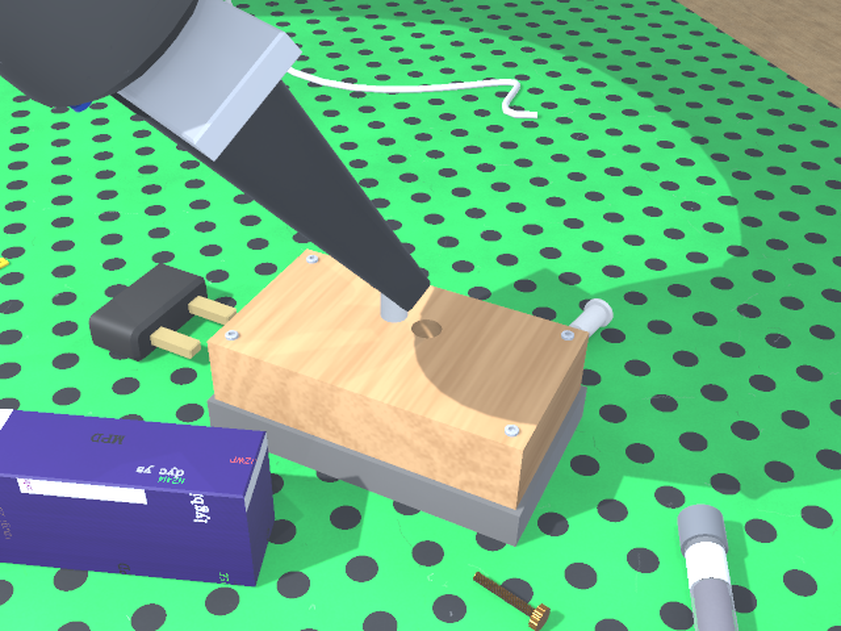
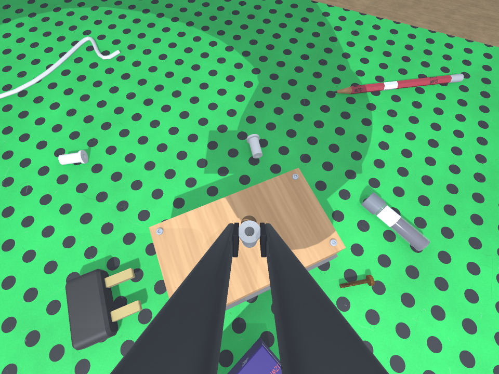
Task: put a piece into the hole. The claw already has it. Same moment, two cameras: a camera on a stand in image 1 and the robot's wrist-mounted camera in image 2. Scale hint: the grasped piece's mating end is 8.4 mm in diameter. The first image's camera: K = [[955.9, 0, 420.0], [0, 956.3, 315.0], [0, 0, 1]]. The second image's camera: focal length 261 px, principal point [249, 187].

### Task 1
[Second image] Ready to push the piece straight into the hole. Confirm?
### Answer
Not yet. Shift the piece 13.8 mm toward the top of the picture. Then push it straight in.
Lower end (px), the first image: [394, 314]
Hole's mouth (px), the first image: [426, 328]
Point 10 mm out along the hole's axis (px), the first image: [427, 303]
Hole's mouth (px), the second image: [248, 223]
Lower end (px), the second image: [249, 240]
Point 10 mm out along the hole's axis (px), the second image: [248, 218]
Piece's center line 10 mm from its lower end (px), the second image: [249, 235]
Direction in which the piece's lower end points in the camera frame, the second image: [0.00, 0.42, 0.91]
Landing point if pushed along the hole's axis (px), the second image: [249, 245]
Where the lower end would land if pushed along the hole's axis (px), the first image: [393, 346]

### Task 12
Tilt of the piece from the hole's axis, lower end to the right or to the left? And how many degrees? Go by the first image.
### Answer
0°

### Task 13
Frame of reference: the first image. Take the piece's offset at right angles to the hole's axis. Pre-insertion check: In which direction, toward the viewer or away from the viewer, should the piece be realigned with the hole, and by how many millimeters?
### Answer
Away from the viewer, 9.3 mm

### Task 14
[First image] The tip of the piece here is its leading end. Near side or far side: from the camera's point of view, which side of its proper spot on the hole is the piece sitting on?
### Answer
Near side
